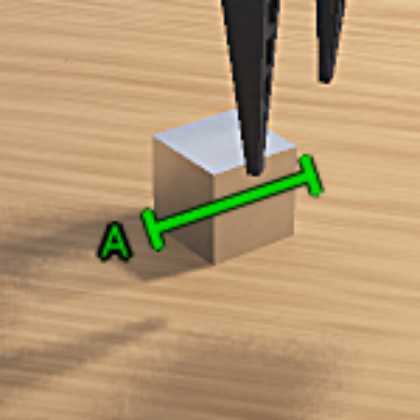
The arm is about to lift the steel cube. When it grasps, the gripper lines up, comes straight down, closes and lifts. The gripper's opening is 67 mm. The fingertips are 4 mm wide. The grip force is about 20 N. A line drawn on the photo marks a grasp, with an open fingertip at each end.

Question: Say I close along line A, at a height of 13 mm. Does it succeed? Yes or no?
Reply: Yes
